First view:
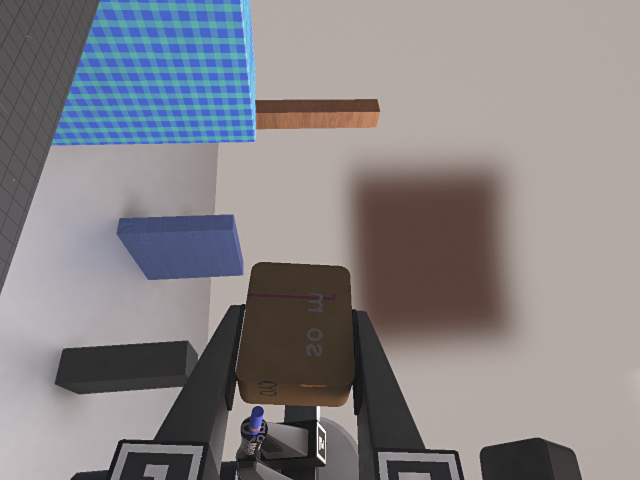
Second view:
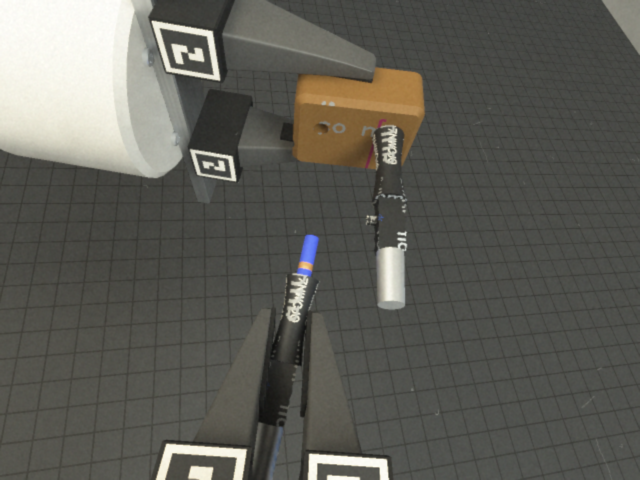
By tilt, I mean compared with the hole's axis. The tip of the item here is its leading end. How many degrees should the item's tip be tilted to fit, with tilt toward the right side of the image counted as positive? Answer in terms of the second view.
-7°
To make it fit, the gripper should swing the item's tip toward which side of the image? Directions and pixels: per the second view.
Left
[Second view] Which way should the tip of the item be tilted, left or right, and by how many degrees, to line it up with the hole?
Left, 7 degrees
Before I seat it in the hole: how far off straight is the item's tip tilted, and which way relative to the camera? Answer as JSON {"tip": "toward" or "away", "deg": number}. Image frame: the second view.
{"tip": "toward", "deg": 7}
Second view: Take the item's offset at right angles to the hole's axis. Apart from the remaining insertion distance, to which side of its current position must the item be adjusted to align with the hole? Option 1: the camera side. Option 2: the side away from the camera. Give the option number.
1
